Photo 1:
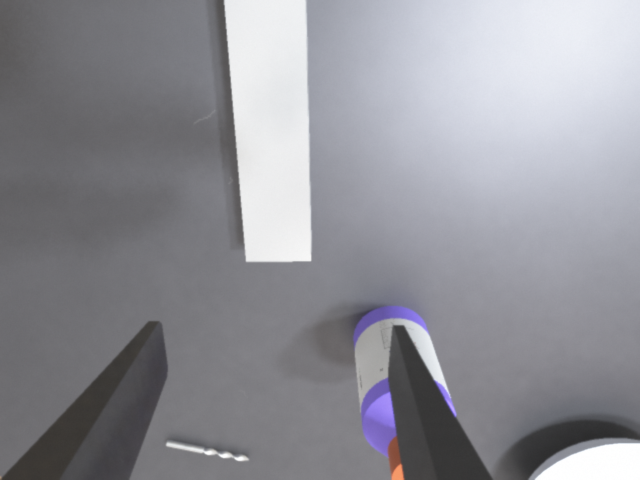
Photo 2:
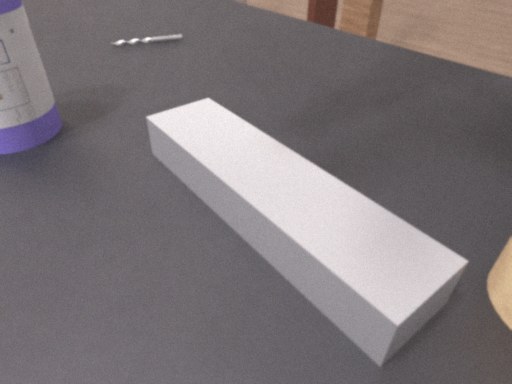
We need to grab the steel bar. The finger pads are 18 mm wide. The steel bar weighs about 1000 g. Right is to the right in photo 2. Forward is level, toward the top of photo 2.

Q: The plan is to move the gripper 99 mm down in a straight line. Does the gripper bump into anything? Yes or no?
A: No
